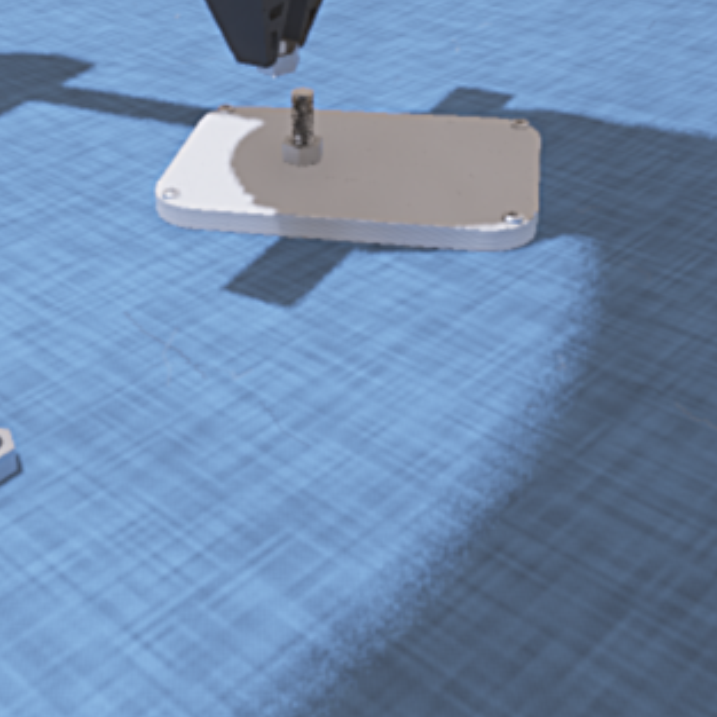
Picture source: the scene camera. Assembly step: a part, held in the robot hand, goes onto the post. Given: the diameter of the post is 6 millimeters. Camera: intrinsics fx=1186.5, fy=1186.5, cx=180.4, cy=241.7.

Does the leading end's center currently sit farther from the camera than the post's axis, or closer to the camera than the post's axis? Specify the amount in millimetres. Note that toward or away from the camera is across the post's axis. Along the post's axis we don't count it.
5.5 mm closer
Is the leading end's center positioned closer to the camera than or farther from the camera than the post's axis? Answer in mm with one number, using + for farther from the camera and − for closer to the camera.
-5.5
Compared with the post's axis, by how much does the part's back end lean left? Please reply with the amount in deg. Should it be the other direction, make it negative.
5
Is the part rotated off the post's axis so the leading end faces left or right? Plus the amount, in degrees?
5° right
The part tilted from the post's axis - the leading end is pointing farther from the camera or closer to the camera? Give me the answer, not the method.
Farther
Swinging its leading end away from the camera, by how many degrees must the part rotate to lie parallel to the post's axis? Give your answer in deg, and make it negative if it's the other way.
-10
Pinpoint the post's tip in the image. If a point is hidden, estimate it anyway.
(302, 91)
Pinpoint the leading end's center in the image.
(278, 66)
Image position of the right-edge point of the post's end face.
(314, 91)
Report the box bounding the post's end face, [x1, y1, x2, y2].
[290, 87, 314, 95]
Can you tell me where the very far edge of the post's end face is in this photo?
(302, 87)
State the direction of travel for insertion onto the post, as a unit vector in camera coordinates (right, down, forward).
[0.05, 0.89, 0.46]
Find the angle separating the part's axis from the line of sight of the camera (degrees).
61
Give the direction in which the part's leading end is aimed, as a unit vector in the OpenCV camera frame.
[0.15, 0.79, 0.59]
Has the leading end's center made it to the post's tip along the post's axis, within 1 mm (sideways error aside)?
No
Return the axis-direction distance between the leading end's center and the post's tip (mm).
8.6
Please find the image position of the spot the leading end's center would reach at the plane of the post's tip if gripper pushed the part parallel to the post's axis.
(279, 99)
